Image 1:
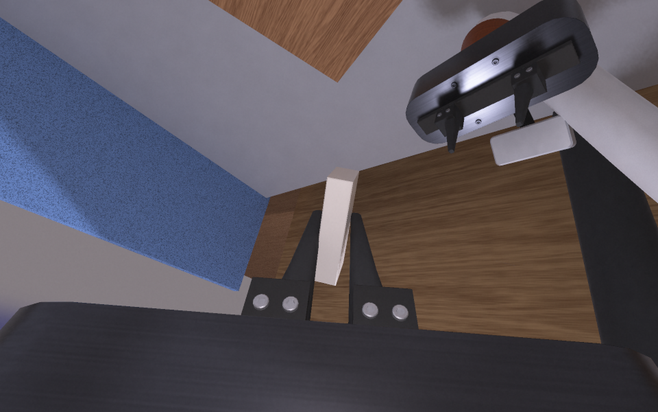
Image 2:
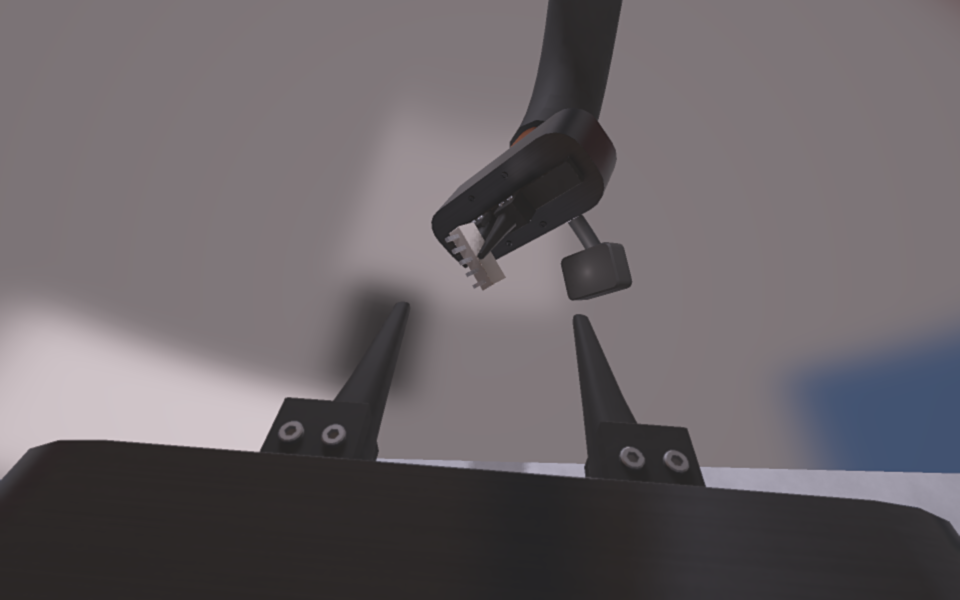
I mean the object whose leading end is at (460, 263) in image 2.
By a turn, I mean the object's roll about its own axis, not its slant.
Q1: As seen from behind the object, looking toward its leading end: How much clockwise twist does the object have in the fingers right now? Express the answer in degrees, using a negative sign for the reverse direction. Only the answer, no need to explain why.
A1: +5
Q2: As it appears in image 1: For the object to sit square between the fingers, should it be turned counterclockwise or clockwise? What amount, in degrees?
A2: Counterclockwise, 5°
